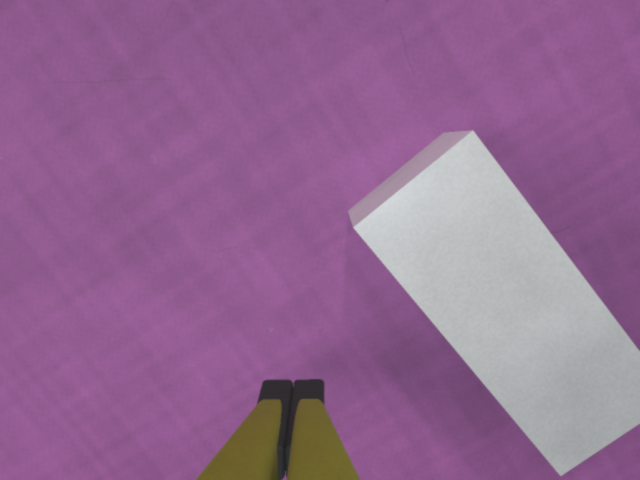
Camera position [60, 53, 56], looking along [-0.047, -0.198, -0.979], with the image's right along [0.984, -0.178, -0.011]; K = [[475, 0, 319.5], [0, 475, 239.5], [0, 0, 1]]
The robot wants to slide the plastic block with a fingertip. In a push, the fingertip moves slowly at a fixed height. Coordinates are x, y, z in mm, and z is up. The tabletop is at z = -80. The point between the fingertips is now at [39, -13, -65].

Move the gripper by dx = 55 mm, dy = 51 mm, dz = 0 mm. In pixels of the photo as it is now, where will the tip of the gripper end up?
[467, 179]

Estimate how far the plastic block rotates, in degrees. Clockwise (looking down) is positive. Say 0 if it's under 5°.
40
